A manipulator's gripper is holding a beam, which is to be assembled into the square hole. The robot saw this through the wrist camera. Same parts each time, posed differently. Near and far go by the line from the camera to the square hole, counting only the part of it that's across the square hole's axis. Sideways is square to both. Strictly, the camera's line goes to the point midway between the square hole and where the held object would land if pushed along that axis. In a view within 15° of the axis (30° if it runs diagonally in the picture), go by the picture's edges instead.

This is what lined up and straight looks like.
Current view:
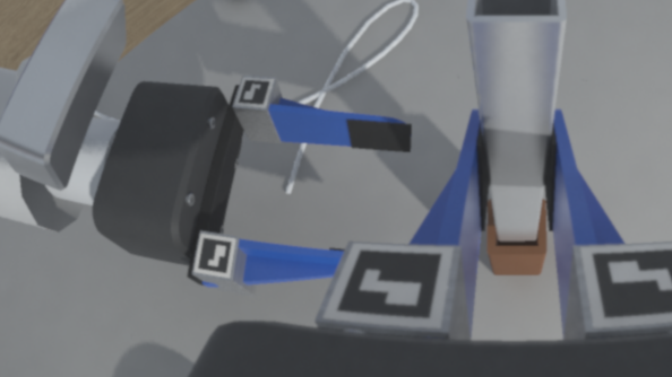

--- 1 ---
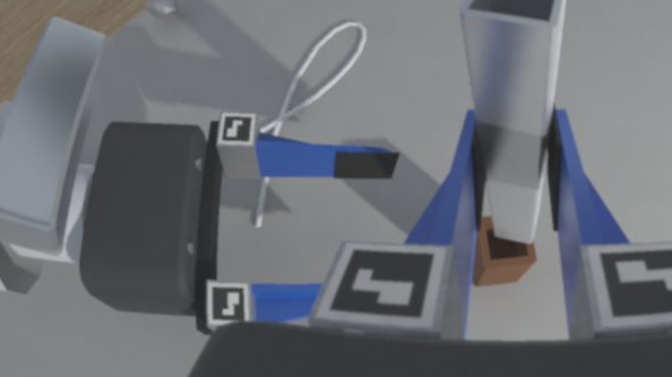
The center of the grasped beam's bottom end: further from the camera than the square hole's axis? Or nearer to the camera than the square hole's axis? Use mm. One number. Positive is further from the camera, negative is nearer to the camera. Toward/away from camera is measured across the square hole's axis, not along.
0.1

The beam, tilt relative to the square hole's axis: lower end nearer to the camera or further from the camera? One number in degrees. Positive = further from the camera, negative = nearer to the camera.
6

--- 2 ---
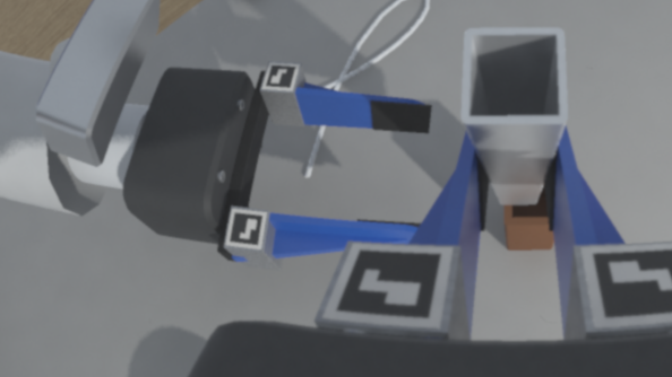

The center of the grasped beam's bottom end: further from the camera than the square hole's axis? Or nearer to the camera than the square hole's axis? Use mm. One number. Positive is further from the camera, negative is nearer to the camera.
0.2

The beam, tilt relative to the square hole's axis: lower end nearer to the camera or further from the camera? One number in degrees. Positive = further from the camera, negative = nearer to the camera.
14

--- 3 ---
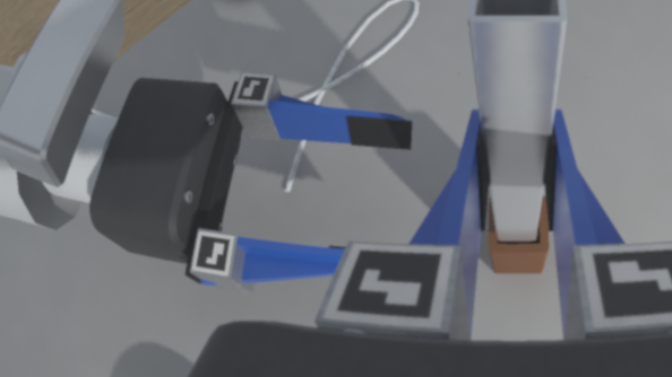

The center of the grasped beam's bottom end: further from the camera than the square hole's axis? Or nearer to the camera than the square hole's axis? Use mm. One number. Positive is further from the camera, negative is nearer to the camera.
-0.3

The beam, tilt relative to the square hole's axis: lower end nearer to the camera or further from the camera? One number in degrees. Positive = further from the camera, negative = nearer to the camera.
0

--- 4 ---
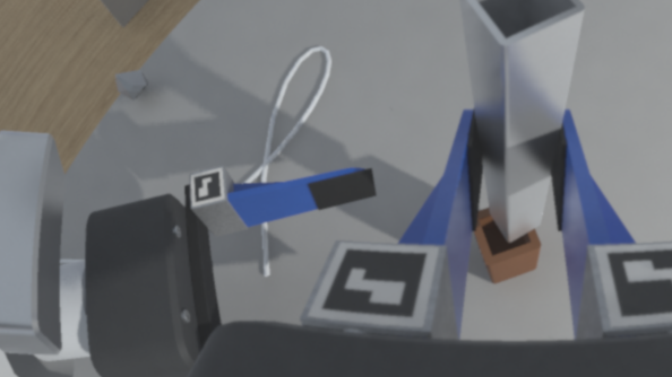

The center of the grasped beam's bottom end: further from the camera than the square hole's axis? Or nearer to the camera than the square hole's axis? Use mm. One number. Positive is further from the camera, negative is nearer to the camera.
2.5

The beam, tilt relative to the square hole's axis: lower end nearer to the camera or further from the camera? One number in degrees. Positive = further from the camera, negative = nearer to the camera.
2

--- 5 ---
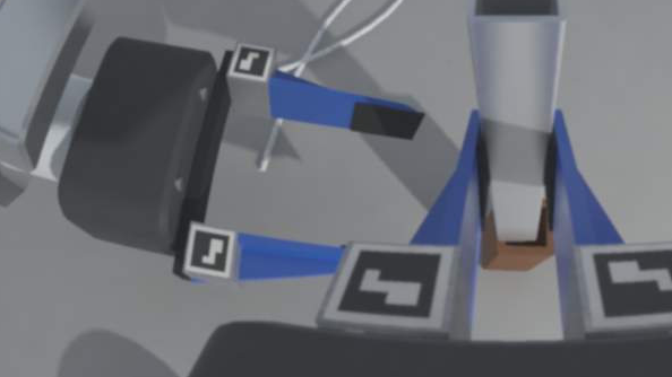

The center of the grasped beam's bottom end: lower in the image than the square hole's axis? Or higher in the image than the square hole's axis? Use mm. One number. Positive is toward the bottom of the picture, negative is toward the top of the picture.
-0.4

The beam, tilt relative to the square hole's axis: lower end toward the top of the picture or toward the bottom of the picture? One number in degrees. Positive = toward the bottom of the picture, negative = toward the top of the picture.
3

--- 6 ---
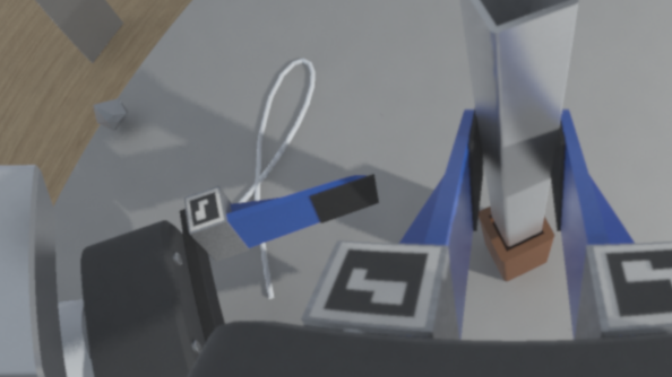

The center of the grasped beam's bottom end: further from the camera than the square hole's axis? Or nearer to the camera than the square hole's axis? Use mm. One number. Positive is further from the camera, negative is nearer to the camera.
-0.4

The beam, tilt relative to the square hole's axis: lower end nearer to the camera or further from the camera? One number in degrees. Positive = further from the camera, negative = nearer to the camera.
0

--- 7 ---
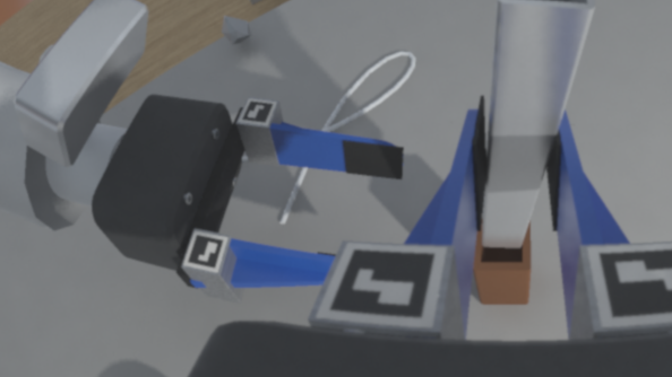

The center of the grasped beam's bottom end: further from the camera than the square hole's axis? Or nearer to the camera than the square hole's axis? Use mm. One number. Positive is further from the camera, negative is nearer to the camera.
0.5

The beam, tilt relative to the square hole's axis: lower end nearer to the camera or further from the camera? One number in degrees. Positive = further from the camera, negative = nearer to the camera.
9
